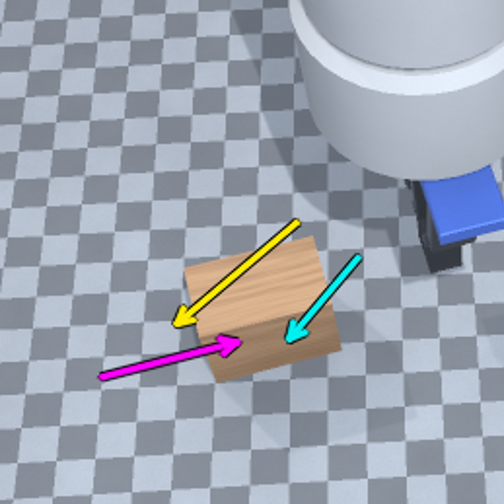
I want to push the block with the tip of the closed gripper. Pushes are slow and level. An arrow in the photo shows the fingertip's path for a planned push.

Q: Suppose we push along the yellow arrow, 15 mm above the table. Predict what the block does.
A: It slides, and turns counterclockwise by about 25° (seen from above).
